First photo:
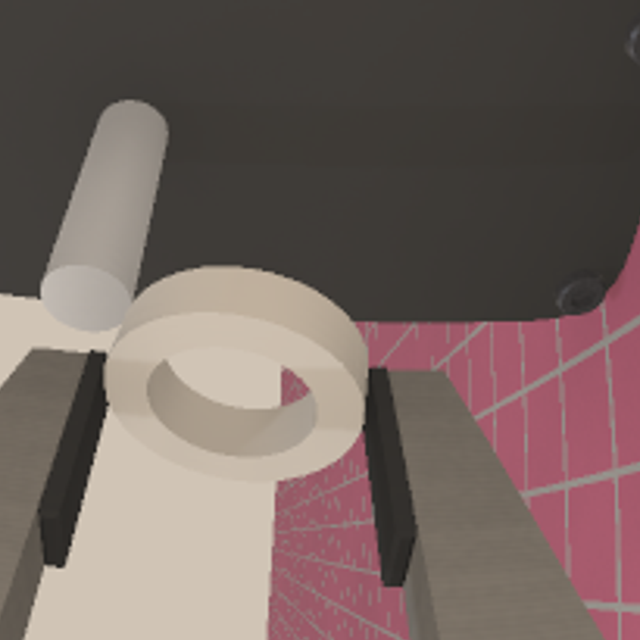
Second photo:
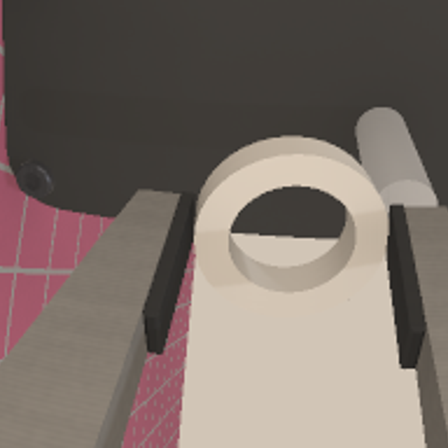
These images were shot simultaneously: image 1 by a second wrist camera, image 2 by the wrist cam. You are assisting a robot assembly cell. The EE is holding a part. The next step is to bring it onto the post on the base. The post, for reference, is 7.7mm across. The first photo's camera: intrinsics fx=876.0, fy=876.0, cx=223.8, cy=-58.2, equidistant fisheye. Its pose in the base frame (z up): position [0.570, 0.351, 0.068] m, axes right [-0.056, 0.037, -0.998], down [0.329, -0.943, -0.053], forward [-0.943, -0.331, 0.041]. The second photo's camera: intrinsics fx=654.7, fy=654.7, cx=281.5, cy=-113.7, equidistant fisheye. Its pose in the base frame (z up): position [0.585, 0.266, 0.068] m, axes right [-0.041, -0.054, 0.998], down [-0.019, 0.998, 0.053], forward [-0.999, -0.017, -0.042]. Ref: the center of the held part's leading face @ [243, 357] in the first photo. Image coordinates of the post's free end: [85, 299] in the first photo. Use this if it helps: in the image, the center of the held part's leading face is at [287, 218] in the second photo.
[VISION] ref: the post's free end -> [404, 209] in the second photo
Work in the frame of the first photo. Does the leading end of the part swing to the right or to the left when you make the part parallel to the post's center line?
Left

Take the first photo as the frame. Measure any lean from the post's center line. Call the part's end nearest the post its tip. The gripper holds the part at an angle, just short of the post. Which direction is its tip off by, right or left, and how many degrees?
Right, 7.5 degrees

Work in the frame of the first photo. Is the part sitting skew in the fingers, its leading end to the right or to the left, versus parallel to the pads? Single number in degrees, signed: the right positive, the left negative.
7.6
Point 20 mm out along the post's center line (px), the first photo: [32, 492]
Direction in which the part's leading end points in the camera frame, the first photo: [0.19, -0.33, 0.93]
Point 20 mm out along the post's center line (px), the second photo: [434, 307]
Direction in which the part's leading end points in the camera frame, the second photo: [-0.09, 0.02, 1.00]
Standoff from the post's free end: 4.5 mm
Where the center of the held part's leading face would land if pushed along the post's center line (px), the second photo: [289, 200]
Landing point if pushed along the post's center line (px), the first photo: [245, 318]

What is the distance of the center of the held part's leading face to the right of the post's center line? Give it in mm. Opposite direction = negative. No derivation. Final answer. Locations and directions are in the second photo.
-12.8

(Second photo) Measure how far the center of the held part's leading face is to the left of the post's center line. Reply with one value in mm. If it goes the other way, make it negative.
12.8
